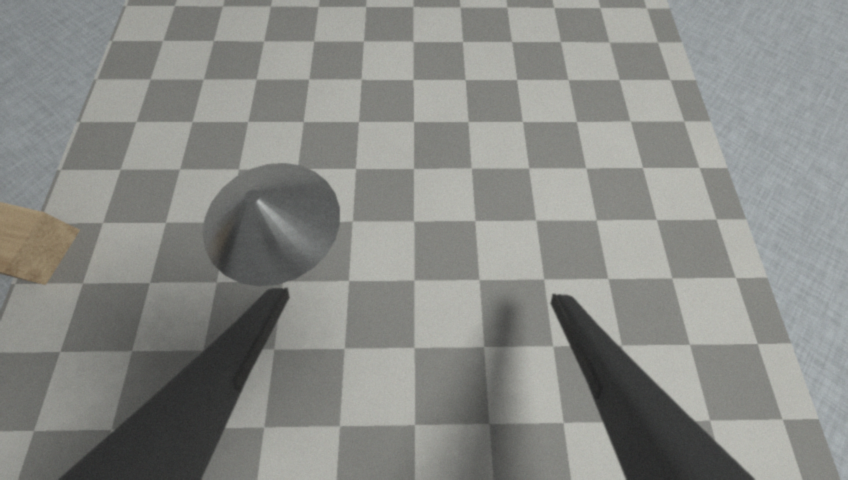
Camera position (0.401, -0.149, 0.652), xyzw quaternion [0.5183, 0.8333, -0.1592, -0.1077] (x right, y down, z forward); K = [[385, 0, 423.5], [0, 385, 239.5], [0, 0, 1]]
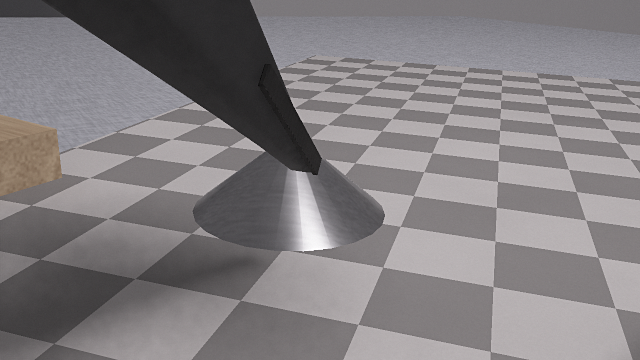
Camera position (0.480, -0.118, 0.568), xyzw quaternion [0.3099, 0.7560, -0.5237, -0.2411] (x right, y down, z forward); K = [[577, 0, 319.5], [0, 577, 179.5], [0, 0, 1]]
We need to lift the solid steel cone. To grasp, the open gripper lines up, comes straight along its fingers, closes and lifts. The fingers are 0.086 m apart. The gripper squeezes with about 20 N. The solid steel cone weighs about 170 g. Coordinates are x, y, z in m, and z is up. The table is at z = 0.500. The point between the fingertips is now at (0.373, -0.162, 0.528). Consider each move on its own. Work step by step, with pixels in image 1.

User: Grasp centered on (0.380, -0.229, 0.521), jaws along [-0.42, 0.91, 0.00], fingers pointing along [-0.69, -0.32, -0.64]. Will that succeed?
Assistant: Open fingertips: (130, 235) and (365, 240)
Their height above the table: 0.021 m
Way in: clear.
Between the pads: nothing. They close 0.008 m short of it.
Answer: No.

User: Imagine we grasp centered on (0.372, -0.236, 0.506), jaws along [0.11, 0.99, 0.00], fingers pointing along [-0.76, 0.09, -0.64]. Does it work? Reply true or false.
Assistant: Open fingertips: (185, 178) and (345, 282)
Their height above the table: 0.006 m
Way in: clear.
The fingers overlap it by 0.011 m from their tips.
They meet a corner or a slope.
That's too steep for friction to hold.
Answer: false
